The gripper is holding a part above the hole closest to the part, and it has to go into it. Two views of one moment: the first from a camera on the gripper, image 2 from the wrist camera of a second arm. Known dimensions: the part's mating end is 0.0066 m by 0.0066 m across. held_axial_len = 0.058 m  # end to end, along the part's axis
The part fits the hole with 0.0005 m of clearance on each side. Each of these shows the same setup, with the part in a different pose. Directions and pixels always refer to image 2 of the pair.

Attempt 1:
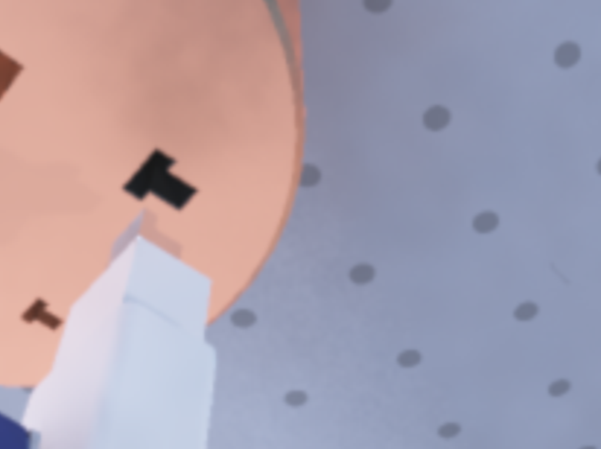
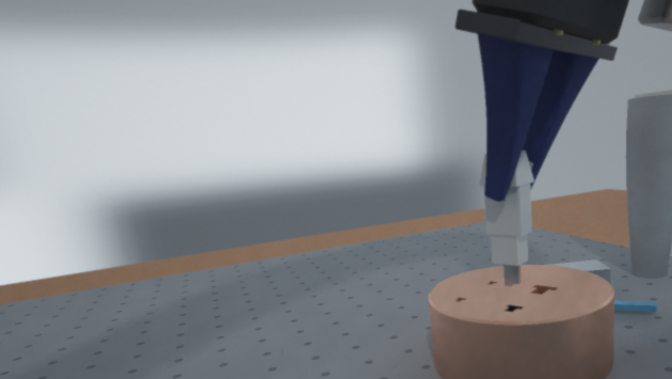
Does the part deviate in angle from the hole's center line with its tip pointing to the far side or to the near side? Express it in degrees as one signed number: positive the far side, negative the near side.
0

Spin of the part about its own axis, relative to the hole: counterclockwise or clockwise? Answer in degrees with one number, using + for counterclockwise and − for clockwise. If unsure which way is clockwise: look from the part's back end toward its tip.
0

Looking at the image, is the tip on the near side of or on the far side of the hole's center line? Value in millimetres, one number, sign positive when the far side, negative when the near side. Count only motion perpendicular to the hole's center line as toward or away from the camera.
0.0

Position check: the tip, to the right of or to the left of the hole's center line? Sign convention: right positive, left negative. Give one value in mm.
0.0

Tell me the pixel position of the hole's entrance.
(512, 308)

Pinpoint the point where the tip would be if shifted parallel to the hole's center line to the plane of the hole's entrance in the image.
(512, 308)

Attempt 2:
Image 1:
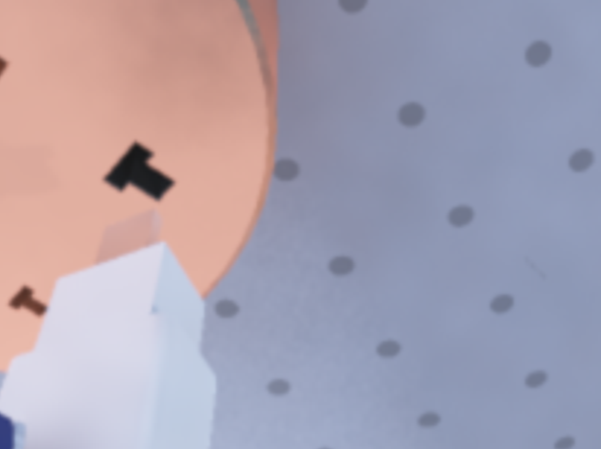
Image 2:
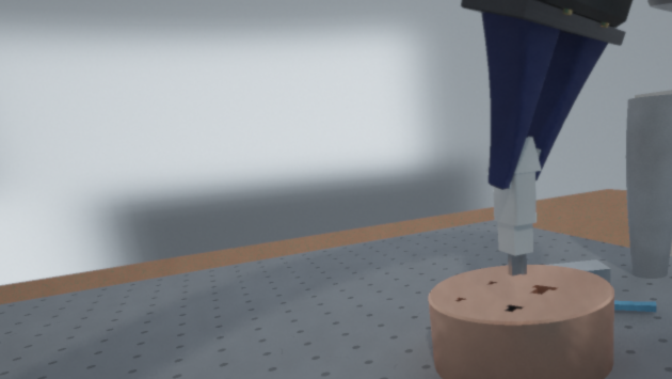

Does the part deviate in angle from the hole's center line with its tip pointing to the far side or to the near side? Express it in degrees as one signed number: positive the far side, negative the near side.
0

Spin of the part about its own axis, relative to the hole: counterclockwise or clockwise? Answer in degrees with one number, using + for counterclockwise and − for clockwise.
-27

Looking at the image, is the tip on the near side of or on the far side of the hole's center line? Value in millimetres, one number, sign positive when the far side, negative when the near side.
-2.2

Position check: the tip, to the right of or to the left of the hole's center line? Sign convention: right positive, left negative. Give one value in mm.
2.6

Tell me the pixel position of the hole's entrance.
(512, 308)

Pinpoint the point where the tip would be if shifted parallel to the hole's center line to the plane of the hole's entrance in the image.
(518, 310)

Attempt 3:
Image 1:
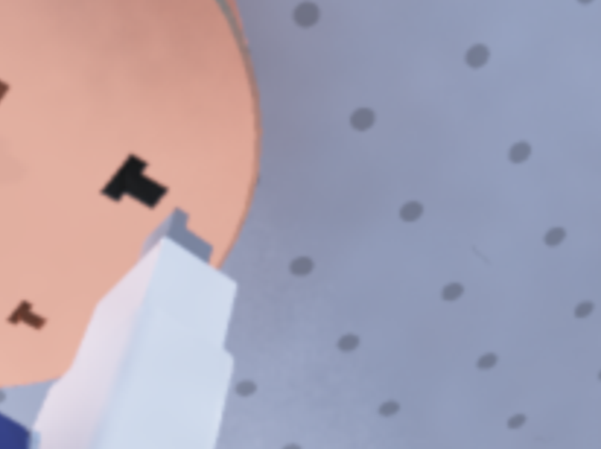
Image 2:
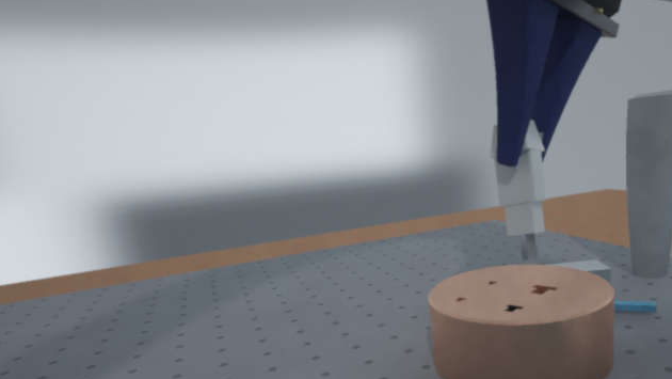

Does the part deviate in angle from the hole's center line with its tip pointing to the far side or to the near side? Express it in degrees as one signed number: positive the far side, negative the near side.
-12

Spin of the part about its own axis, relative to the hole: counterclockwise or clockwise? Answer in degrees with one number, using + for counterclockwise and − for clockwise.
0

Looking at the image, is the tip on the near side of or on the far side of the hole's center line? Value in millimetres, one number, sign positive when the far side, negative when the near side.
-4.6

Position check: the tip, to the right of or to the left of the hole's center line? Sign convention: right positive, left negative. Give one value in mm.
8.2

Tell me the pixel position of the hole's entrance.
(512, 308)

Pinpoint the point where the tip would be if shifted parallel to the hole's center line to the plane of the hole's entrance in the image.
(530, 311)

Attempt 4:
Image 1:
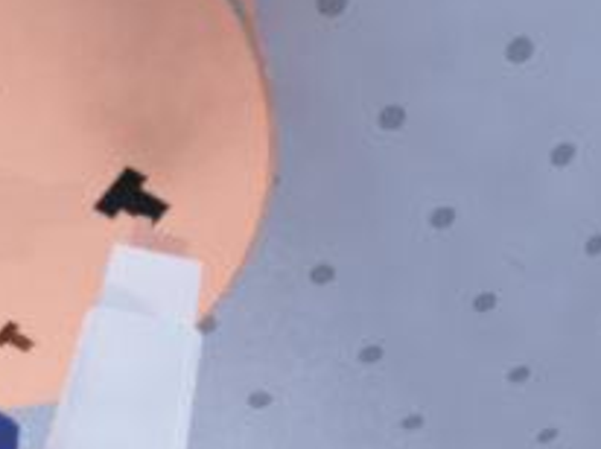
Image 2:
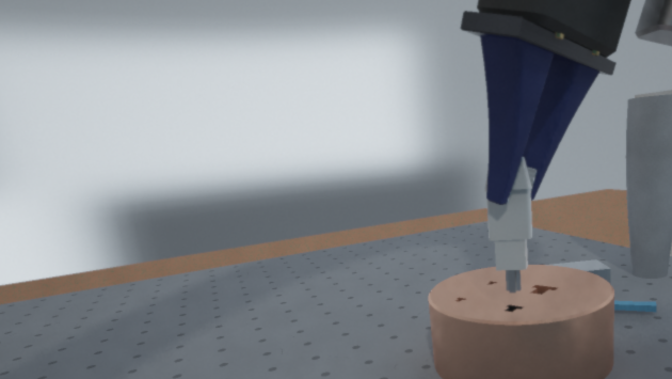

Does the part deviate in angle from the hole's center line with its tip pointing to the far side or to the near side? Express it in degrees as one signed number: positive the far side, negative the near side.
-6

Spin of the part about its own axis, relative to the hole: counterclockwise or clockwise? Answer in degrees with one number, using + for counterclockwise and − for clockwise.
23

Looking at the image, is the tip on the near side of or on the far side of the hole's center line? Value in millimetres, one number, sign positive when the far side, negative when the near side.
-2.9

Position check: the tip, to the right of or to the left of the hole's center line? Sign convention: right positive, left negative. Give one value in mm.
0.8

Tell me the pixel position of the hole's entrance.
(512, 308)

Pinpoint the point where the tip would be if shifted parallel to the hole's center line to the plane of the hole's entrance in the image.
(514, 310)

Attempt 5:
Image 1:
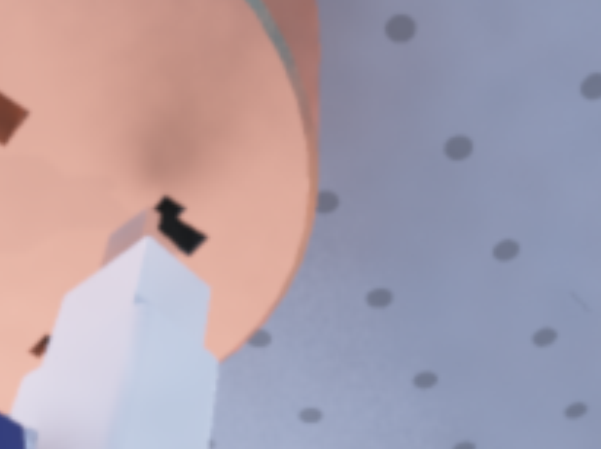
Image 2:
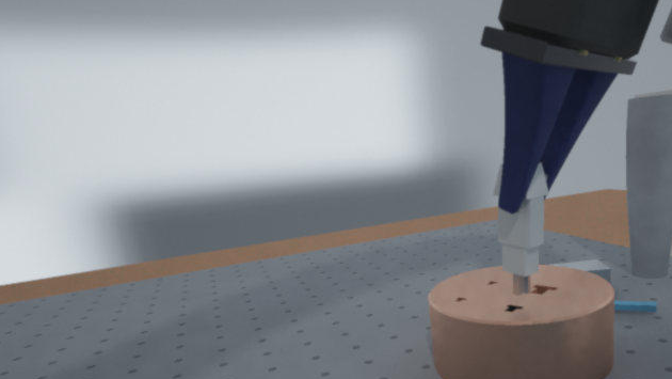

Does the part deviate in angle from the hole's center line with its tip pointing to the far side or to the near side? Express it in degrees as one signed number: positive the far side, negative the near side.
2

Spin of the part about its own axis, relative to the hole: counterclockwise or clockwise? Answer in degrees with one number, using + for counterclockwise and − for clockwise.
-10

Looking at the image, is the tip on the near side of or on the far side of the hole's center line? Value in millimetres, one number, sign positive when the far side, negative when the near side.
2.2

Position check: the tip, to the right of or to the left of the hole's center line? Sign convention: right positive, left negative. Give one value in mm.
3.9

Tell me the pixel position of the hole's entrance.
(512, 308)

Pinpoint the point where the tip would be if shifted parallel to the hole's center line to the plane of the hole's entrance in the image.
(520, 306)
